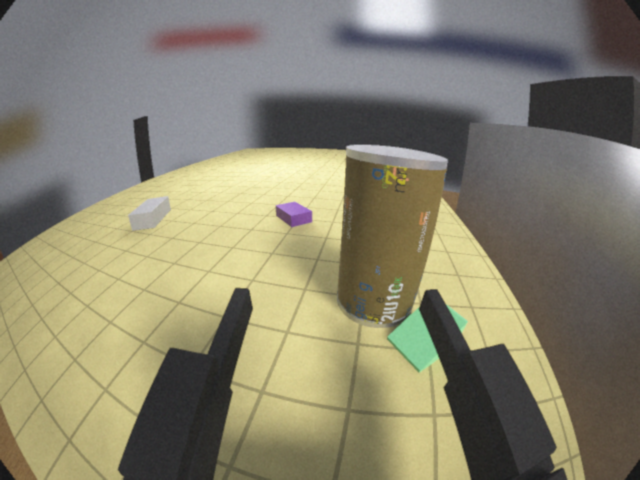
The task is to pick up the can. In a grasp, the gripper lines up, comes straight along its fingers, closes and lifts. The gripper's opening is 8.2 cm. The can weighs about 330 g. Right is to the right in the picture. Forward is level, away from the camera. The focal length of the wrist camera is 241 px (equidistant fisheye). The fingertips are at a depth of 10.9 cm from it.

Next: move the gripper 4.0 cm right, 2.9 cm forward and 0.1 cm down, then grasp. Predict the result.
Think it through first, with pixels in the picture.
Open fingertips: (333, 267) and (459, 266)
Their height above the table: 6.0 cm
Way in: clear.
Between the pads: nothing. They close 0.6 cm short of it.
Answer: The fingers miss it, and close on air.
